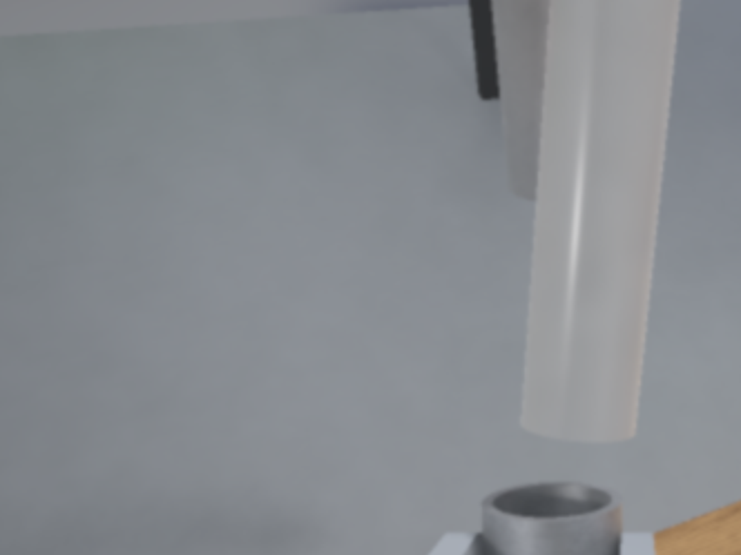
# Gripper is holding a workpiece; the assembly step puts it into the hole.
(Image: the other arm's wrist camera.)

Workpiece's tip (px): [578, 428]
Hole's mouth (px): [552, 499]
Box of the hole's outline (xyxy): [492, 484, 611, 517]
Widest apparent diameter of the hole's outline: 119 px
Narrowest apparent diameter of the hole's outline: 33 px
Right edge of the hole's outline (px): [611, 498]
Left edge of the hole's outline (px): [492, 501]
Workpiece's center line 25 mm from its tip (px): [592, 269]
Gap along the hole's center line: 11.1 mm
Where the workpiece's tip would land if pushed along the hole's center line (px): [579, 495]
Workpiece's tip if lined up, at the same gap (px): [551, 431]
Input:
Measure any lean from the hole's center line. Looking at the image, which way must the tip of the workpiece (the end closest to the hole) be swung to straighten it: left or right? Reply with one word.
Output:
right
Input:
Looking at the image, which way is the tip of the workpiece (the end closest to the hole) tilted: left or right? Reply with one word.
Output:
left
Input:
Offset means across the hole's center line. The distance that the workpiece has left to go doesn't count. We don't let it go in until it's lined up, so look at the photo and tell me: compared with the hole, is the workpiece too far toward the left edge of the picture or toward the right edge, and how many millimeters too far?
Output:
Toward the right edge, 4.3 mm
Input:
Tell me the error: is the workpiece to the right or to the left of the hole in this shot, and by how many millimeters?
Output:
To the right, 4.3 millimeters
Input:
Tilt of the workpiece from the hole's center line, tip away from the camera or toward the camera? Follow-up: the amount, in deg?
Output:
2.7° away
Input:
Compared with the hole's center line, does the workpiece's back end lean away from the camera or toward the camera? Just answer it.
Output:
Toward
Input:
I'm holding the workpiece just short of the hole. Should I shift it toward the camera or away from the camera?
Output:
I should shift it toward the camera.
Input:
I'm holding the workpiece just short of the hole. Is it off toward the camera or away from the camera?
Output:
It's off away from the camera.
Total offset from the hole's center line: 4.8 mm
